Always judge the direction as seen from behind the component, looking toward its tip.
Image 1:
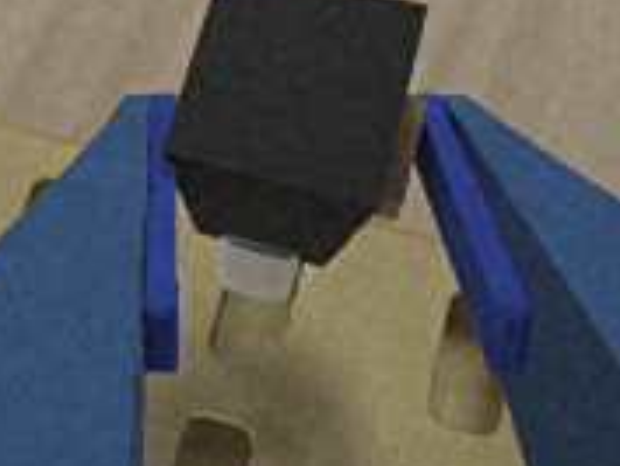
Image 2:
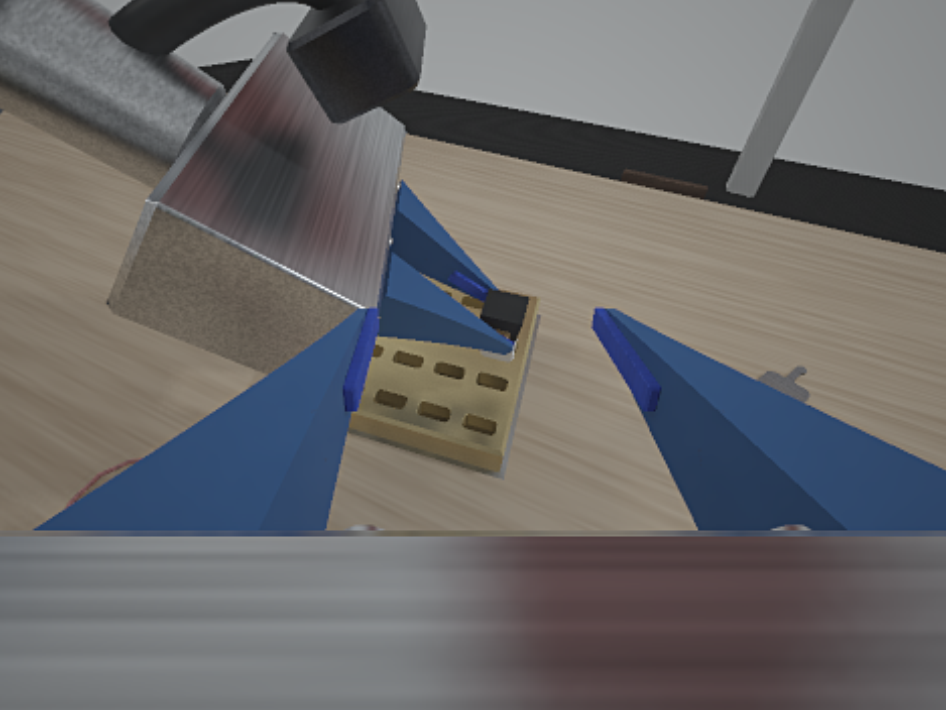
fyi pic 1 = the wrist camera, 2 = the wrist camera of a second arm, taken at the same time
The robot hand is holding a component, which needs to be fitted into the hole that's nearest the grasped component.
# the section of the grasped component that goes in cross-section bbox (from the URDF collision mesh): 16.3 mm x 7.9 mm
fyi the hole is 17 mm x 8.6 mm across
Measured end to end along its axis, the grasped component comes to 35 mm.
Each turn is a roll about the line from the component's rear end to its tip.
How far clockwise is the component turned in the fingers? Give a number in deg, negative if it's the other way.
16.3
